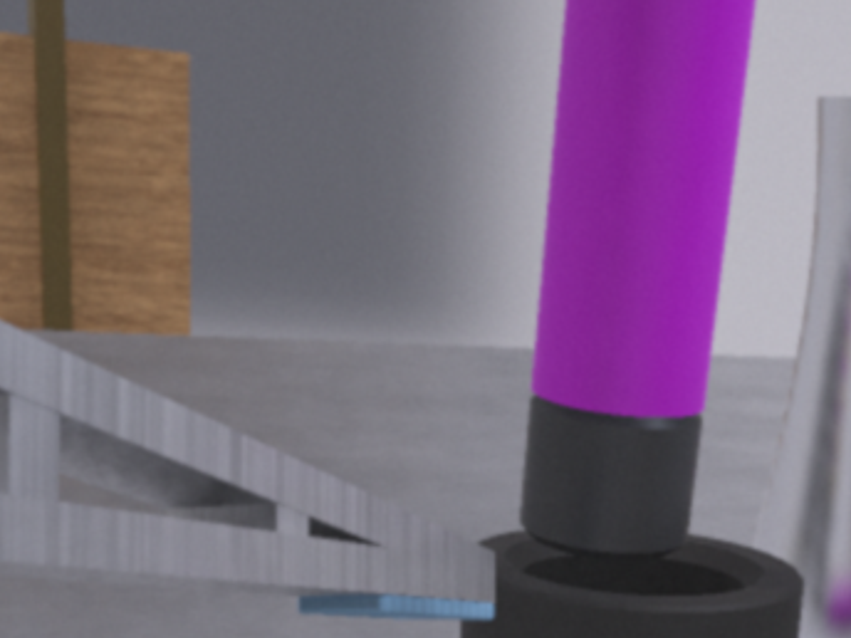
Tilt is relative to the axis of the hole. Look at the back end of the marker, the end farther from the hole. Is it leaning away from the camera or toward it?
Toward it
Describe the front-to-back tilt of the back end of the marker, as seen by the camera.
Leaning toward the camera
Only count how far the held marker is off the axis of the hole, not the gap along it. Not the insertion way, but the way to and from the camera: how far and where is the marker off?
2.8 mm too close to the camera
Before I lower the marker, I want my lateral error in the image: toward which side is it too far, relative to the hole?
The left.
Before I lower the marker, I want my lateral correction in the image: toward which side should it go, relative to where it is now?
The right.
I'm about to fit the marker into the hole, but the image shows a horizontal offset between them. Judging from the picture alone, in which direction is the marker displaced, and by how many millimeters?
Left, 3.1 mm.
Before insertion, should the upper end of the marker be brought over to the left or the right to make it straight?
left
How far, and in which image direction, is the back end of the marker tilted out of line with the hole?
2° to the right
